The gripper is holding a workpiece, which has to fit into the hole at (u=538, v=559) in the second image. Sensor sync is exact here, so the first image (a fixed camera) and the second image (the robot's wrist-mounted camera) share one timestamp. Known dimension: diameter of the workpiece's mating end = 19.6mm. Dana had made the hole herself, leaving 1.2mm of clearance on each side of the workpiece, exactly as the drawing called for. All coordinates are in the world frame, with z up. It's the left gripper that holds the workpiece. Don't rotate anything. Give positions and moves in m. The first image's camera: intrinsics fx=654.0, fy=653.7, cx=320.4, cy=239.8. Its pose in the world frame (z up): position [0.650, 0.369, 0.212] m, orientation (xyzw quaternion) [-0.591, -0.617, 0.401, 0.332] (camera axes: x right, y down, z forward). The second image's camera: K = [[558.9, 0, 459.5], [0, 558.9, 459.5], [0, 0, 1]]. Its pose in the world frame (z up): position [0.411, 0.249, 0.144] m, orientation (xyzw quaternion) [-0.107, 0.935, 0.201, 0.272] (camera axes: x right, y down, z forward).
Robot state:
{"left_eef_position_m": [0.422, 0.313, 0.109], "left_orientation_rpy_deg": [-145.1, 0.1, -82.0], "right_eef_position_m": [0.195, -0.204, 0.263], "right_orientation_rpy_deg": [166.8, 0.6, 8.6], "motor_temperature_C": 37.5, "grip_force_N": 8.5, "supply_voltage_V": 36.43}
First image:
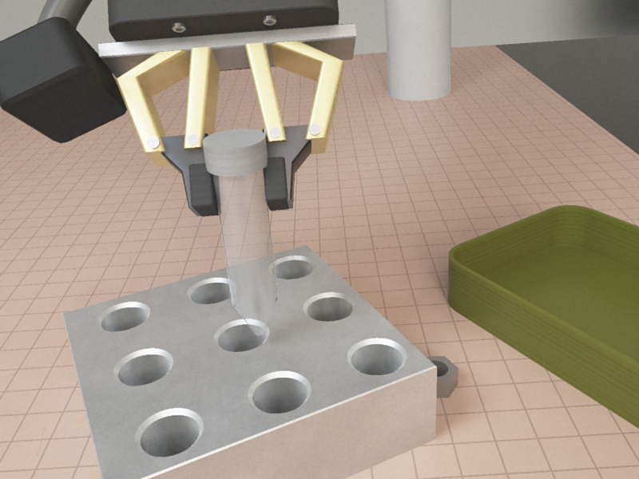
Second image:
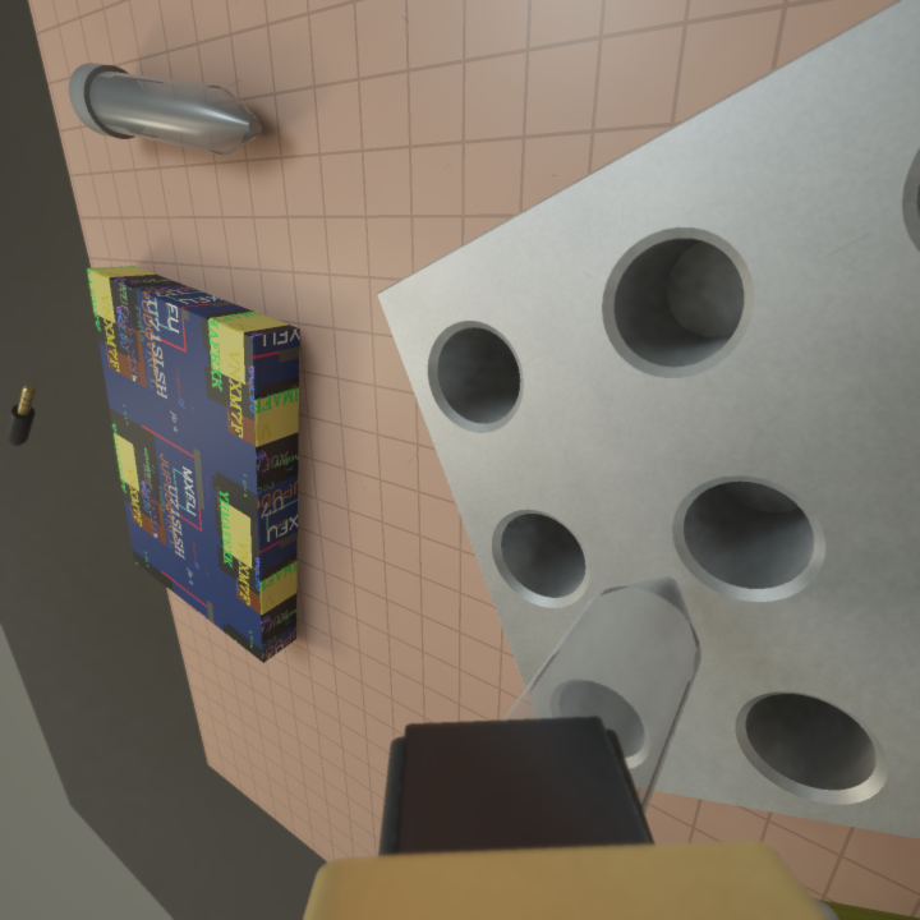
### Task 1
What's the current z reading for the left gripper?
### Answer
0.109 m
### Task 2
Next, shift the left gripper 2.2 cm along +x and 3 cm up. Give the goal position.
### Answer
[0.444, 0.313, 0.139]
